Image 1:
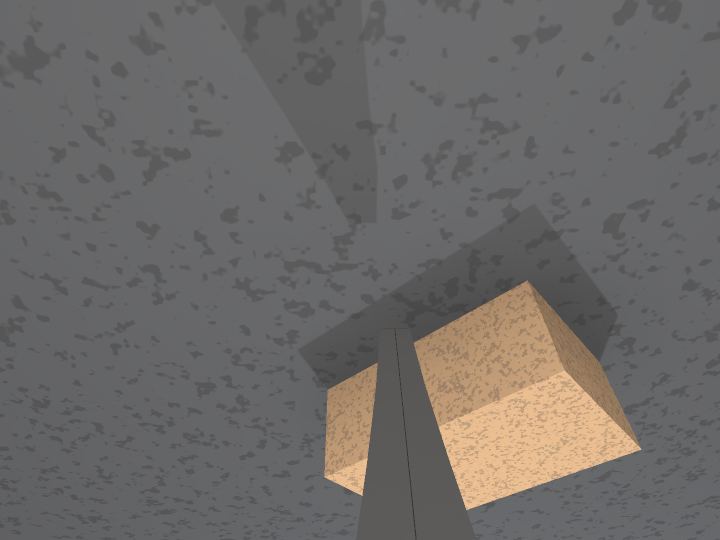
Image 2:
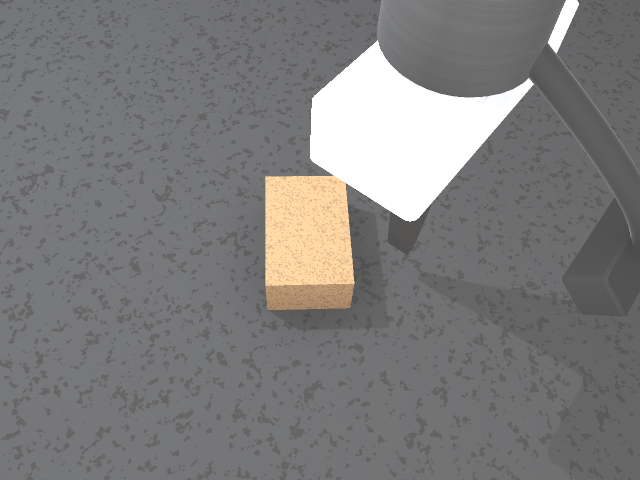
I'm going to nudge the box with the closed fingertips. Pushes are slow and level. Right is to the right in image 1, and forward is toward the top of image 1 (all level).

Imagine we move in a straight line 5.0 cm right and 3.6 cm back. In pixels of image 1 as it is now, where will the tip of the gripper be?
[547, 415]

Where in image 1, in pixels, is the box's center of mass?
[469, 416]

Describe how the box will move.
It slides, and turns clockwise by about 30° (seen from above).

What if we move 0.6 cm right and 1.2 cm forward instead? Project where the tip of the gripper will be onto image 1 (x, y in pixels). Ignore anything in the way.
[418, 313]

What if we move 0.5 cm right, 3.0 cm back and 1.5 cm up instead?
[410, 456]

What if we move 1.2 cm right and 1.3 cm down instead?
[433, 309]
